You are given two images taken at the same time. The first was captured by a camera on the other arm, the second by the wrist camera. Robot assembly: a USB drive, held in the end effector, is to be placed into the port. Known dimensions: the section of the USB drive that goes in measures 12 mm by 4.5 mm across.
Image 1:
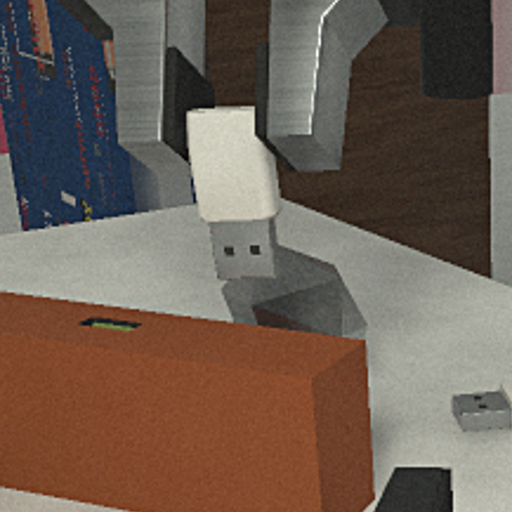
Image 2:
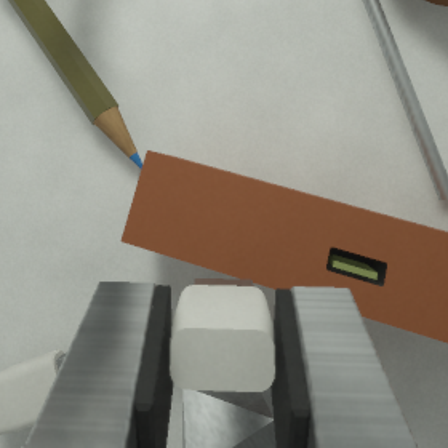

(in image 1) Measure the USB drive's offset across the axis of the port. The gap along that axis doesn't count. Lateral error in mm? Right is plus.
28 mm
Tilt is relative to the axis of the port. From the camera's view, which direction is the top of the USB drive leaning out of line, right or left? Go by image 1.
Left
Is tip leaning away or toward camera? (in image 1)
toward
